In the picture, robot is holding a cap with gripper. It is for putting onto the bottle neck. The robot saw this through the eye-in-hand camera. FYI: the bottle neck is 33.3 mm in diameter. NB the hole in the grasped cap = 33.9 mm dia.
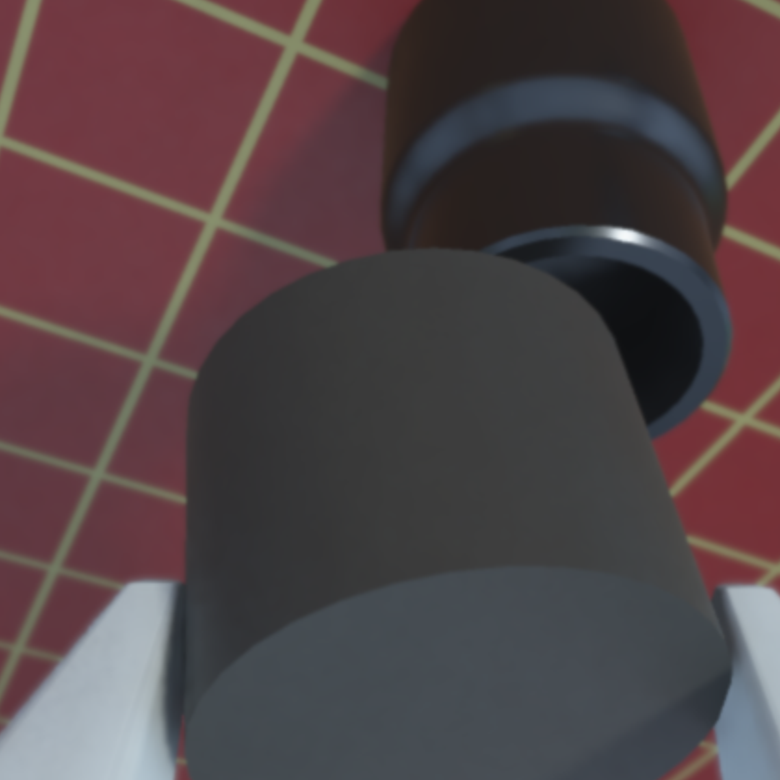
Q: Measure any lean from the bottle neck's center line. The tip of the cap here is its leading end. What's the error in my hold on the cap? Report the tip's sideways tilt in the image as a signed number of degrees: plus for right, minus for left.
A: -8°
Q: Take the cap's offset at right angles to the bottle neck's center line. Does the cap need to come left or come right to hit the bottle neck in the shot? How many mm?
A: Right, 15.3 mm
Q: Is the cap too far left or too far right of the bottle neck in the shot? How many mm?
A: Left, 15.3 mm
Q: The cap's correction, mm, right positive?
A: 15.3 mm
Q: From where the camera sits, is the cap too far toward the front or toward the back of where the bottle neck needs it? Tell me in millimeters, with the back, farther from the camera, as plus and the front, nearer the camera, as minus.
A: -9.9 mm
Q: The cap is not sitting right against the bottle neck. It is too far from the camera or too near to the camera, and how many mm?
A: Too near to the camera, by 9.9 mm.
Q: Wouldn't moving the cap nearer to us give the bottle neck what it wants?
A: No
